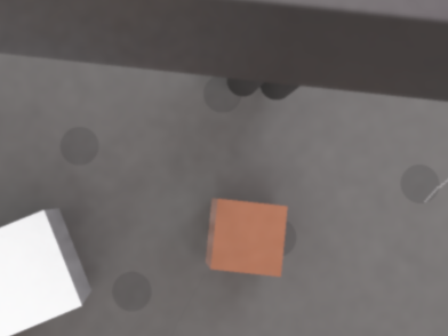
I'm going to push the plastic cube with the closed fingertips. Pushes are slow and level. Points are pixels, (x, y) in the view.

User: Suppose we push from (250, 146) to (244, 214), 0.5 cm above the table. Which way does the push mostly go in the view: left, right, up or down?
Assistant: down

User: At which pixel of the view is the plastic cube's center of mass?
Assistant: (244, 235)

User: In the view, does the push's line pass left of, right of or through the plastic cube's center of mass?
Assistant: Through it

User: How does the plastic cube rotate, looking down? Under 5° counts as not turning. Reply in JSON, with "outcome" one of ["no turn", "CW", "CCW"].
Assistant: {"outcome": "no turn"}
